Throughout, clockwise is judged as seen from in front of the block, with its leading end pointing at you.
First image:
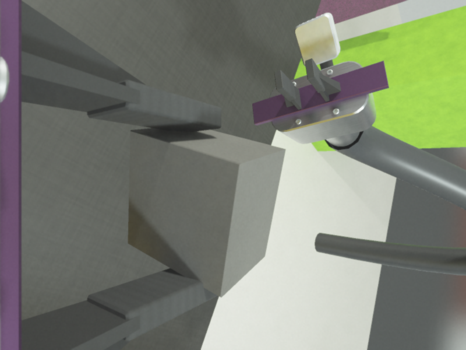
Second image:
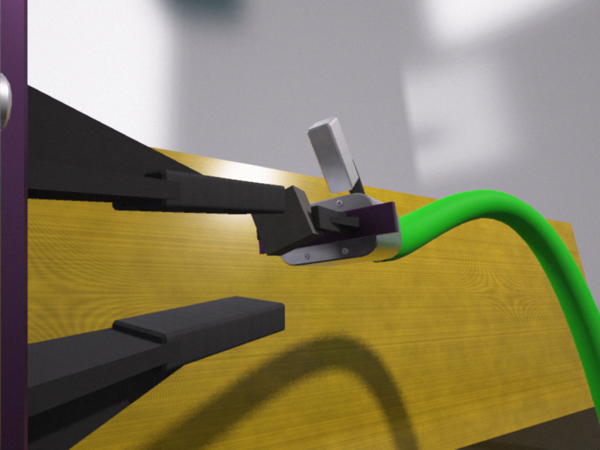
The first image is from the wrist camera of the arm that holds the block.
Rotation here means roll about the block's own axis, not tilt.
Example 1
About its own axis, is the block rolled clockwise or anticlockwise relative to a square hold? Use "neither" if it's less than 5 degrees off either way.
anticlockwise
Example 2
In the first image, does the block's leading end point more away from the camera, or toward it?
away
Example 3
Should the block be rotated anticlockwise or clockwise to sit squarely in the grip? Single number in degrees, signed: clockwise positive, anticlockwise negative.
16
